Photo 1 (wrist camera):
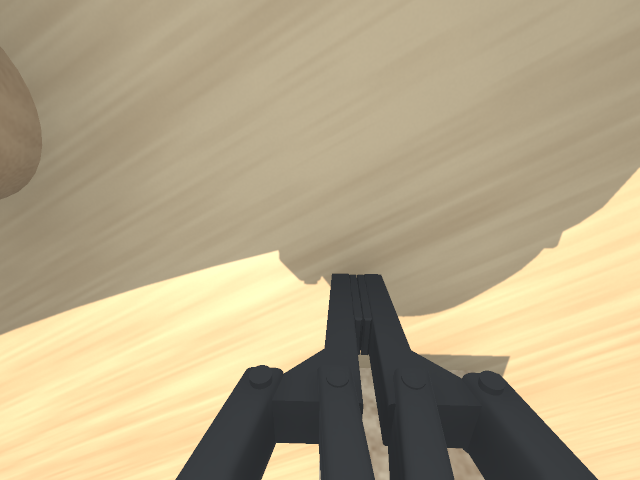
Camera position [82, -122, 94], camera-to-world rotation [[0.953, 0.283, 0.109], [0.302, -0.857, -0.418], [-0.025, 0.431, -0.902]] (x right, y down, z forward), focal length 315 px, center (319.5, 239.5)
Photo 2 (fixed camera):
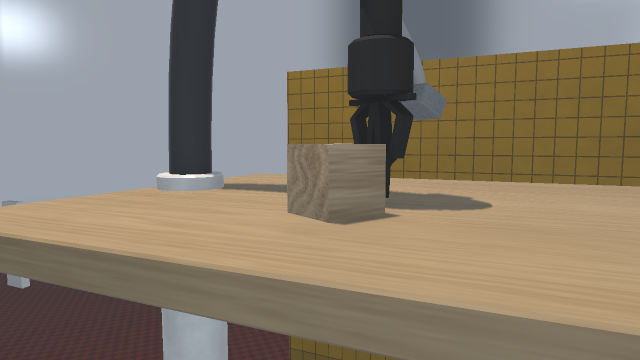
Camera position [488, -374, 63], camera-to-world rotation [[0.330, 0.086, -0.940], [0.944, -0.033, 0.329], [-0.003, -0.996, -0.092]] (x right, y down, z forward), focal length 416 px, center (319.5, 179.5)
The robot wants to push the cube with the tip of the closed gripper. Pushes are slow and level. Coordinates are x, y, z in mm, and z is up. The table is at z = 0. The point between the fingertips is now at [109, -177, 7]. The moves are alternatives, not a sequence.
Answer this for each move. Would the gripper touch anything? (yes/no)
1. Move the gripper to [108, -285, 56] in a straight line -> yes
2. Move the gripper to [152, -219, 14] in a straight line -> yes
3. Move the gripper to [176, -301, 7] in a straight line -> yes
